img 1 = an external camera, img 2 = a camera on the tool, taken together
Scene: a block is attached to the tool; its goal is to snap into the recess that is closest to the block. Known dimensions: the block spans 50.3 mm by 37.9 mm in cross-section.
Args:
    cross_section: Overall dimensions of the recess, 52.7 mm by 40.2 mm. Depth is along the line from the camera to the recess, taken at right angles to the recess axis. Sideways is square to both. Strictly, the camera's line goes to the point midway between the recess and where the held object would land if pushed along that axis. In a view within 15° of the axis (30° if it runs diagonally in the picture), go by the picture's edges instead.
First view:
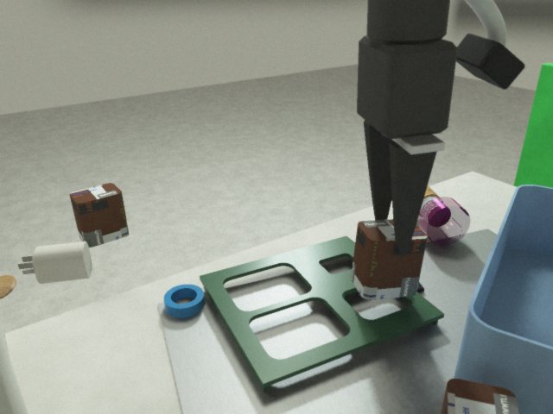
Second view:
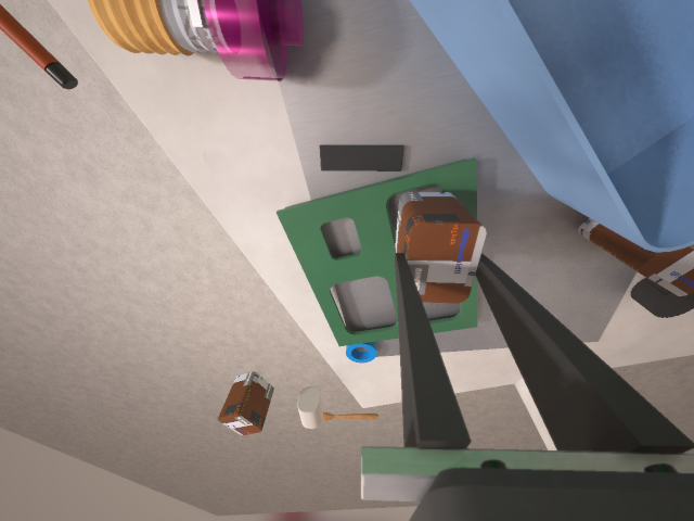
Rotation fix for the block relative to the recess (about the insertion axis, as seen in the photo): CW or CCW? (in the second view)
CCW
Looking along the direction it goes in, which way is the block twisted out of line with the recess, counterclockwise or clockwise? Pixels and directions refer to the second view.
It's twisted 14.5° clockwise out of line.
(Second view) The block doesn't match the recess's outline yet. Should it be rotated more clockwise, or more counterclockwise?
It should be rotated more counterclockwise.
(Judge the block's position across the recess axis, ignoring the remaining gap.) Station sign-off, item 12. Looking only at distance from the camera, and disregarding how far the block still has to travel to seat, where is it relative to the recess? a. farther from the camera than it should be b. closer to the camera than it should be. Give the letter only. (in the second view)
b
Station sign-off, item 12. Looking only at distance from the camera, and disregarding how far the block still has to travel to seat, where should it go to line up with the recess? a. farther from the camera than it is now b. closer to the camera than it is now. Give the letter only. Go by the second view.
a
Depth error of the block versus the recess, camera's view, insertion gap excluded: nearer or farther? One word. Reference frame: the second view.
nearer
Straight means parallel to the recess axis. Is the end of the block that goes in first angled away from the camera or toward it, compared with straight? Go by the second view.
away
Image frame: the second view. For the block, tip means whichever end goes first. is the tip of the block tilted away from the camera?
yes
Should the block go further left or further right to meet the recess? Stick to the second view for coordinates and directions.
left
